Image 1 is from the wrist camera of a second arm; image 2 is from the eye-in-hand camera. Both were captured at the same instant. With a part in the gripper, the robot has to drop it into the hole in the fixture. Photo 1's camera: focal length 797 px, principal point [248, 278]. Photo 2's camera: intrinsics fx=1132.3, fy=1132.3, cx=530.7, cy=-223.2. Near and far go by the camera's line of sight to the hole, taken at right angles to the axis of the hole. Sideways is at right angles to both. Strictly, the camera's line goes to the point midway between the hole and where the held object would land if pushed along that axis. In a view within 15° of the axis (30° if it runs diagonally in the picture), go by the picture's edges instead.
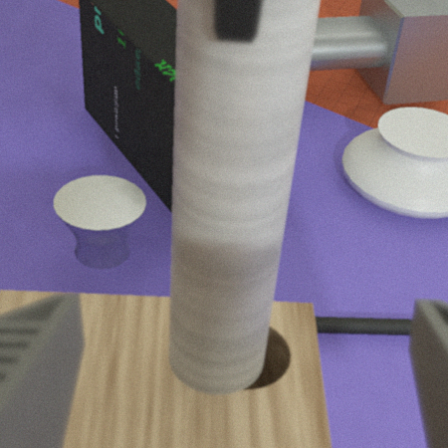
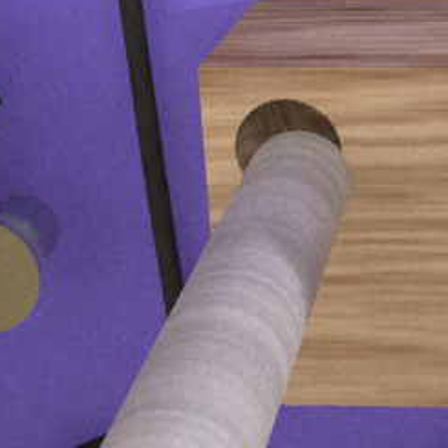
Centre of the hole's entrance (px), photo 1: [242, 352]
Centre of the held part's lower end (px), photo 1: [216, 356]
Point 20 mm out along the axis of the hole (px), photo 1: [251, 284]
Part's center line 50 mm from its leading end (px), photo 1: [233, 166]
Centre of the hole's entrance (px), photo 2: [288, 150]
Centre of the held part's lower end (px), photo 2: [299, 179]
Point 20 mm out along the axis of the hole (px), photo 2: [256, 205]
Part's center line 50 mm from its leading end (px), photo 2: [227, 350]
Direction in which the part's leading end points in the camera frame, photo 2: [0.01, -0.16, 0.99]
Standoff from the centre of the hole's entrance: 0.6 mm
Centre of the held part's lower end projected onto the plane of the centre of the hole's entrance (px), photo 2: [300, 178]
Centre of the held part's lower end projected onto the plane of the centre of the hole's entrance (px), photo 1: [216, 358]
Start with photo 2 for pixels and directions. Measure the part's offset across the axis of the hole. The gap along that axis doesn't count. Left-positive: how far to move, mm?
4.7 mm
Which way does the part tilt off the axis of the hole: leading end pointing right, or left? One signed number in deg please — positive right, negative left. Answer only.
-2
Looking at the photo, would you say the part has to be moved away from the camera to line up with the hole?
No
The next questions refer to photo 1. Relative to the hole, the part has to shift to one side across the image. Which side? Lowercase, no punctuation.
right
